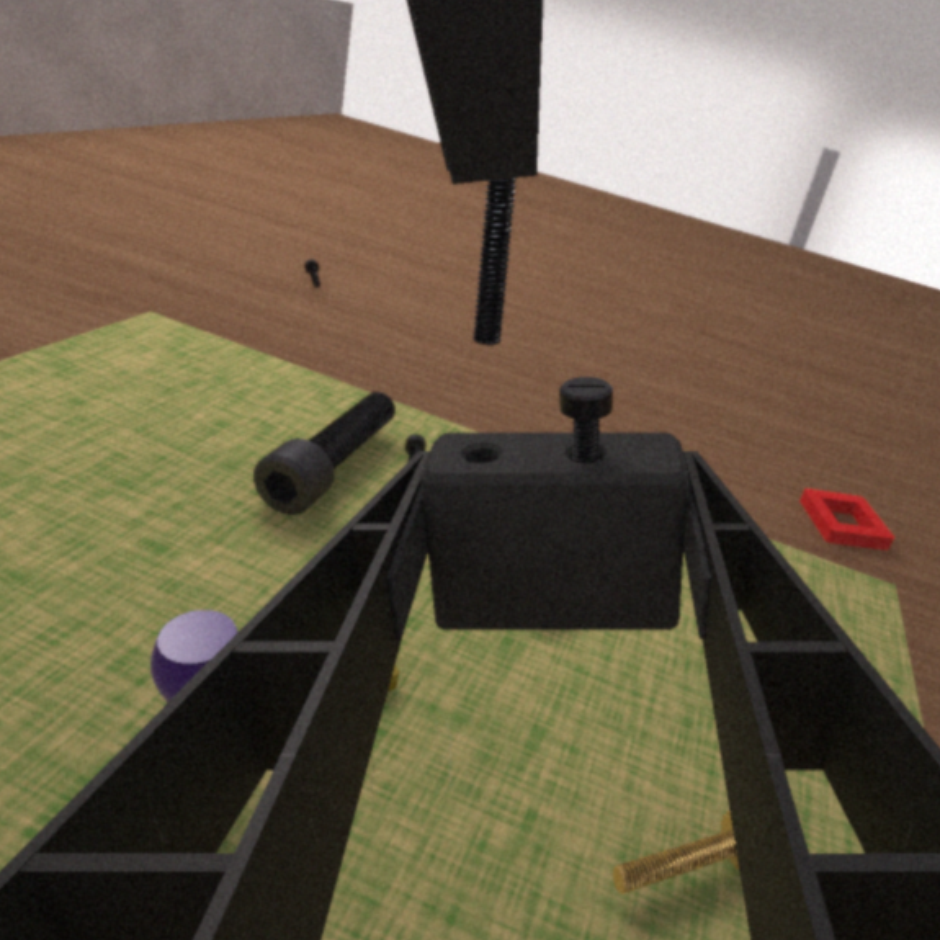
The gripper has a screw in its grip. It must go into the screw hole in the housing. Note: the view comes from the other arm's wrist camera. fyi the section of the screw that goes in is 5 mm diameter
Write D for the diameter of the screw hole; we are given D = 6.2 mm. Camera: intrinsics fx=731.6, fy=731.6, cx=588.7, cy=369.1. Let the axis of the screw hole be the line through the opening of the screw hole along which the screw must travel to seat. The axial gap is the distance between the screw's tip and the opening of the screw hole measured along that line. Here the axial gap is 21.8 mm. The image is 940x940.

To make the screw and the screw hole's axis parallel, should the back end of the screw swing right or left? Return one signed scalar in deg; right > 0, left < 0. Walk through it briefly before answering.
Leading end at (486, 341)
20 mm back along its center line: (497, 225)
If it were straight, that would be at (479, 224)
The difference has a component of 17.7 px right
At about 6.23 px/mm, that's 17.7 / 6.23 = 2.8 mm
Its back end leans asin(2.8 / 20) = 8° that way, so its leading end points left
Answer: -8
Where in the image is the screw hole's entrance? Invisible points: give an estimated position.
(481, 452)
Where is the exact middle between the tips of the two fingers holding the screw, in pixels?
(489, 172)
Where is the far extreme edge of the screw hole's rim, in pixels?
(481, 444)
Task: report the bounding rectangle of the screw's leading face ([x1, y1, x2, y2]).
[472, 336, 500, 345]
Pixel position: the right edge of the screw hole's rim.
(498, 451)
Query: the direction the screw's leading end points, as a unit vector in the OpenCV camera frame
[-0.14, 0.93, 0.35]
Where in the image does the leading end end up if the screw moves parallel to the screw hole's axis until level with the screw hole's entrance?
(493, 452)
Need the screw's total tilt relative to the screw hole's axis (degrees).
8°
